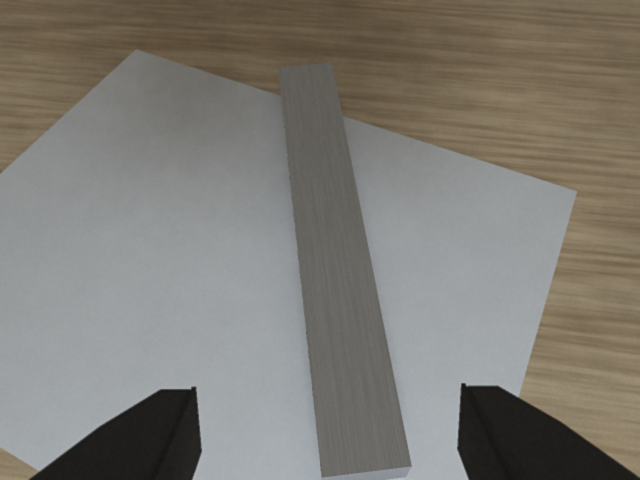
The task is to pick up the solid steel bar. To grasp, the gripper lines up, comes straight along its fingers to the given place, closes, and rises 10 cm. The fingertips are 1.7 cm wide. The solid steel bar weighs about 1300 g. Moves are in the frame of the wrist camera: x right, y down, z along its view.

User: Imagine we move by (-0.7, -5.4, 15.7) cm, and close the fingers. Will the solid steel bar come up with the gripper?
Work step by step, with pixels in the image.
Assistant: Open fingertips: (253, 215) and (366, 213)
Their height above the table: 1.3 cm
Way in: clear.
The fingers overlap it by 2.1 cm from their tips.
Width at the pads: 3.5 cm
Once gripped, the pads press on it head-on.
Weight: about 1300 g
Center of mass: (328, 228)
The pads can hold that.
Answer: Yes

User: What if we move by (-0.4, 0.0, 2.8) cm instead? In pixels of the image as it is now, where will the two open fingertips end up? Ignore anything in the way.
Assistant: (206, 385) and (416, 383)

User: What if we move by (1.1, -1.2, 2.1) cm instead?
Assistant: (257, 347) and (478, 344)

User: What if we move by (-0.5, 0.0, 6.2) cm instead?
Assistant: (226, 358) and (398, 356)
